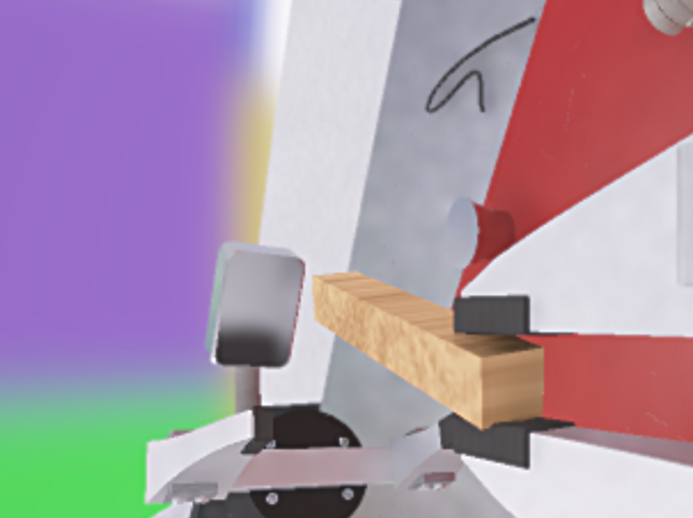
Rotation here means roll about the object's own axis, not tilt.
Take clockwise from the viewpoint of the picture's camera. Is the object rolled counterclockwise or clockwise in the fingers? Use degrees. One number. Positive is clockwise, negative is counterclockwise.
-7

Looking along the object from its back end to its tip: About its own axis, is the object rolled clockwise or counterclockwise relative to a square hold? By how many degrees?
Counterclockwise, 7 degrees

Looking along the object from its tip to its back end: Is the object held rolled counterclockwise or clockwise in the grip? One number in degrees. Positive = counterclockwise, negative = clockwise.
-7
